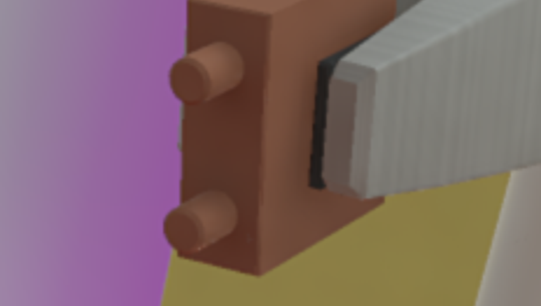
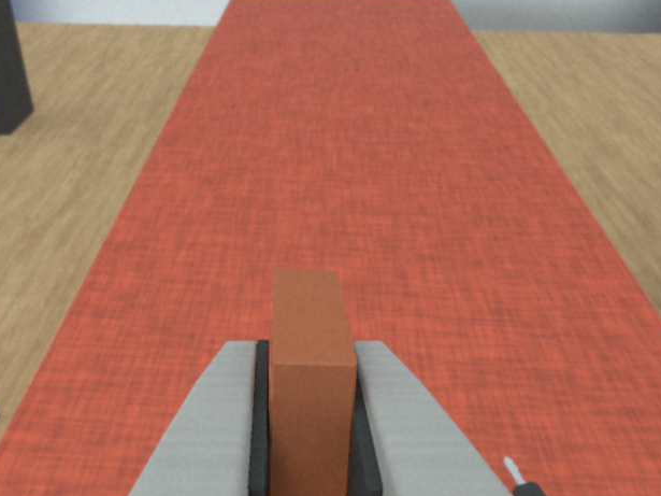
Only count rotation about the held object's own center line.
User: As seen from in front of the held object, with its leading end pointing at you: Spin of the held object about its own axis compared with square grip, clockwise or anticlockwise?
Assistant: anticlockwise
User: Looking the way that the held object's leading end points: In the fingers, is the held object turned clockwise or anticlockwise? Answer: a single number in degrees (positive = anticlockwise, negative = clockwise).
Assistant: -1.7
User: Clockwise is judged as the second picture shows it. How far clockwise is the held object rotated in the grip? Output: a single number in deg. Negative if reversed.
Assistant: 1.7
